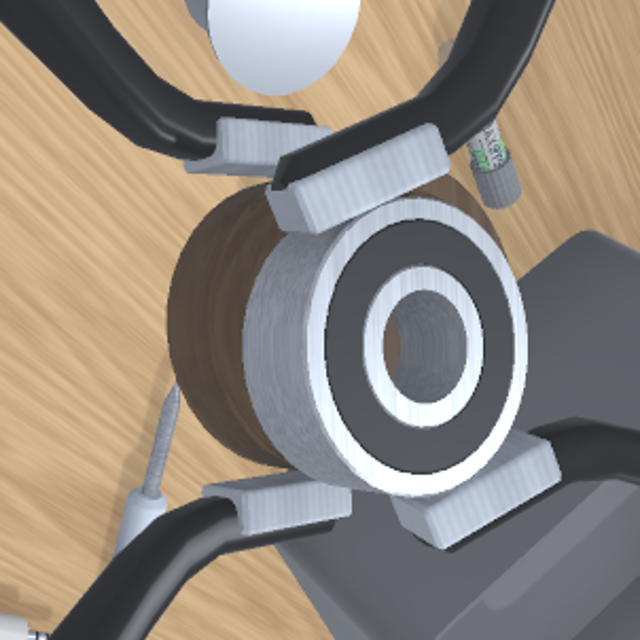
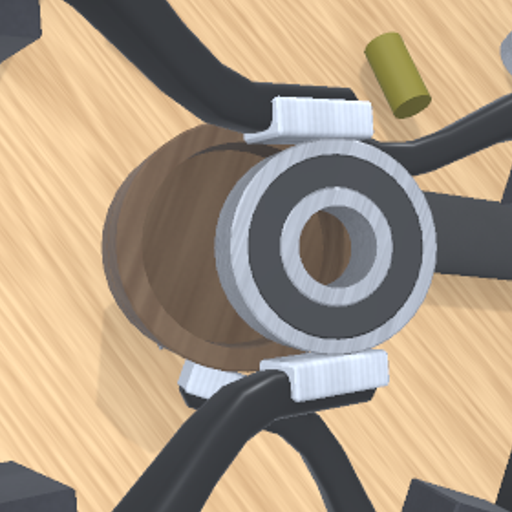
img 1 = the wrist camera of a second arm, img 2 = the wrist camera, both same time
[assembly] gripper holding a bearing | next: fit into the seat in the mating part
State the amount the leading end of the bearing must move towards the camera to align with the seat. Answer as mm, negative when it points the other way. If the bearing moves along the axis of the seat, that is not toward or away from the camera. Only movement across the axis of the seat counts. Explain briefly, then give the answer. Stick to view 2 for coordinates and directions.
View 2: leading end at (315, 248), seat at (247, 245)
View 1: leading end at (360, 348), seat at (406, 319)
Let g be the gap along the axis, d the offset away from view 2's camera, and s the offset downward in view 2
s ≈ 1.2 mm
In view 2 it looks 10.0 mm out along the axis: 0.24 g + 0.97 d - 0.02 s = 10.0
In view 1 it looks -5.1 mm out along the axis: 0.66 g - 0.69 d - 0.31 s = -5.1
Solving: g = 2.9 mm, d = 9.6 mm
Answer: 9.6

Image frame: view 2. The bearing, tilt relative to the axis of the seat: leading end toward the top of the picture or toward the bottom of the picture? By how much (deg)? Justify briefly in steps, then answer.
Leading end at (315, 248)
10 mm back along its center line: (337, 246)
If it were straight, that would be at (337, 246)
The difference has a component of 0.0 px toward the top of the picture
At about 7.17 px/mm, that's 0.0 / 7.17 = 0.0 mm
Its tail end leans asin(0.0 / 10) = 0° that way
Answer: 0 degrees

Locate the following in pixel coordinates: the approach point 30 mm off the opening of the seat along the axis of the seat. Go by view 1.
(617, 308)

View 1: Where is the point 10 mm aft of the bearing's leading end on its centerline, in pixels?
(422, 346)

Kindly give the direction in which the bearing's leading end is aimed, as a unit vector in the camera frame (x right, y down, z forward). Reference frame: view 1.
[-0.61, 0.00, 0.79]

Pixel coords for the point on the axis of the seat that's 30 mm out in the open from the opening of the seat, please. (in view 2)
(307, 239)

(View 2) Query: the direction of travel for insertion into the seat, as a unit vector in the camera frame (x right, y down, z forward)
[-0.36, -0.01, 0.93]

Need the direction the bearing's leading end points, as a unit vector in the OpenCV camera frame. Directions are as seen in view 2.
[-0.36, -0.01, 0.93]

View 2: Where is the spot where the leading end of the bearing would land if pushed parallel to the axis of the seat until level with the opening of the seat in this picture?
(309, 248)

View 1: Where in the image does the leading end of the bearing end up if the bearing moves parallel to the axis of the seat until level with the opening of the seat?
(344, 348)

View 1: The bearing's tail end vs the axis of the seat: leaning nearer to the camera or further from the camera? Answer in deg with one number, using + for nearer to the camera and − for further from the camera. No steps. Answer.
0

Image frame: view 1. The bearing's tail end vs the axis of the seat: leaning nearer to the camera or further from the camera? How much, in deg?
0 degrees
